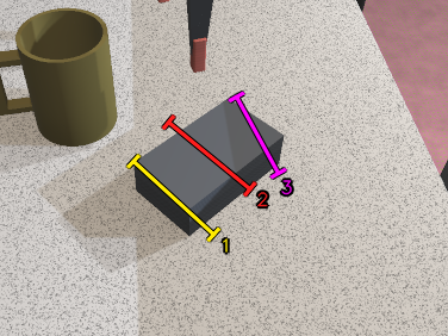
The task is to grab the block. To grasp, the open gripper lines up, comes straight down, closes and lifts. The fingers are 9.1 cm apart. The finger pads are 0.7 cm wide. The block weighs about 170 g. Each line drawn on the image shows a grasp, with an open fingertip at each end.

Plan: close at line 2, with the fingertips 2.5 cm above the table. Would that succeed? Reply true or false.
true
